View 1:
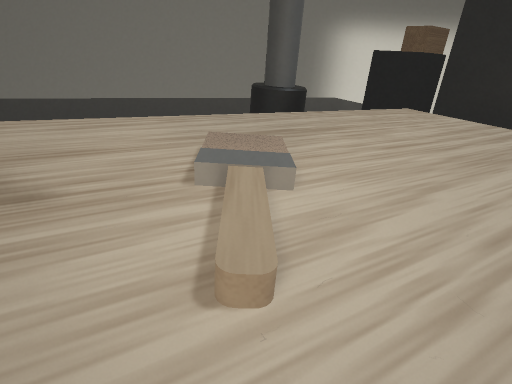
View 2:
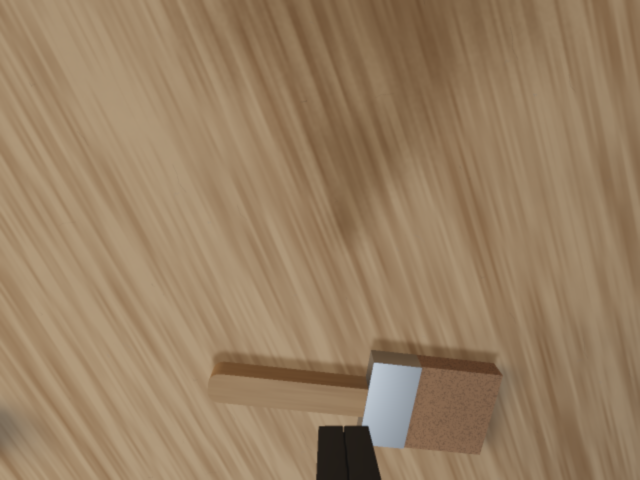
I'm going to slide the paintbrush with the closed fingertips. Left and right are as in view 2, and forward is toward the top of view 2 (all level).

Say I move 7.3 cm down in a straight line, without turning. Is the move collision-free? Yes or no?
Yes
